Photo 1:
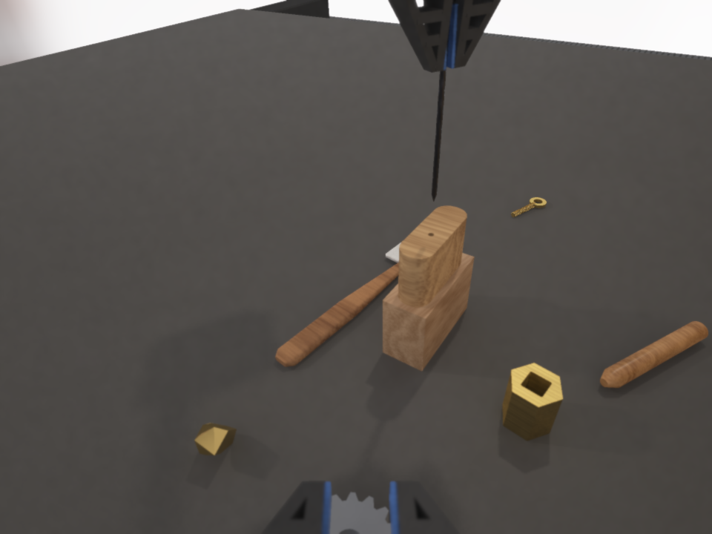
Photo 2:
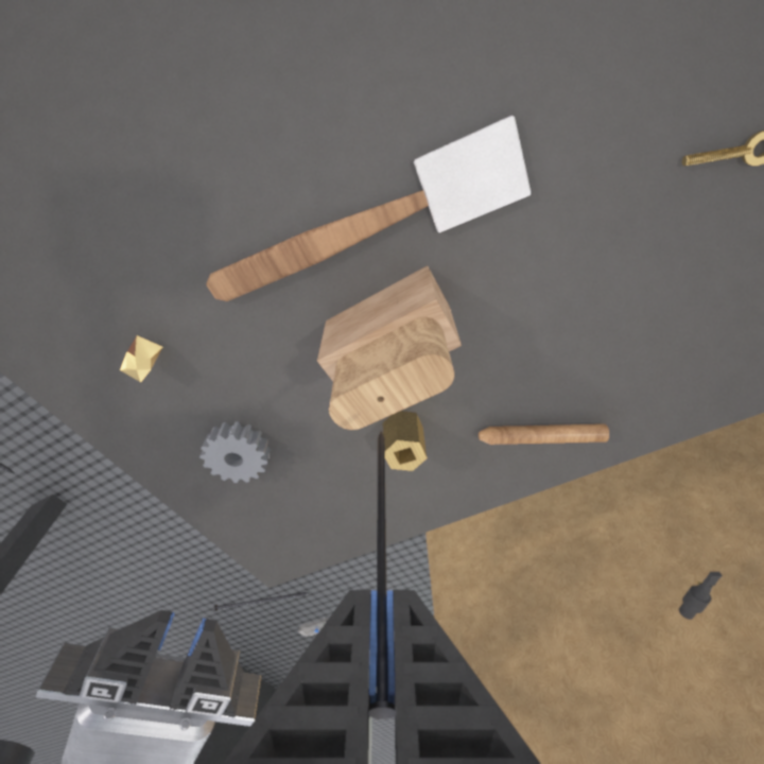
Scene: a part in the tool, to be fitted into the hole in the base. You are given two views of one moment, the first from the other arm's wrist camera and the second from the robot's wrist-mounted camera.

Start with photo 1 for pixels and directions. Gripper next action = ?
It's lined up and straight, so slide it straight in.
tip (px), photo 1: (433, 201)
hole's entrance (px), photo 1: (431, 234)
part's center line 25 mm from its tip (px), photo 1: (437, 148)
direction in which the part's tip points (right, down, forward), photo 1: [0.03, 0.79, 0.62]
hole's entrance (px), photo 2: (380, 399)
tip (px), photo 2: (381, 431)
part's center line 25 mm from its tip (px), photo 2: (381, 488)
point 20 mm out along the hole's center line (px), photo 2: (380, 435)
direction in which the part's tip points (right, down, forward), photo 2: [0.00, -0.56, 0.83]
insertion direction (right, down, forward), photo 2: [0.00, -0.56, 0.83]
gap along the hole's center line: 17.8 mm
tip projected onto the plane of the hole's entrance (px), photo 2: (380, 399)
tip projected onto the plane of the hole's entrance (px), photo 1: (431, 234)
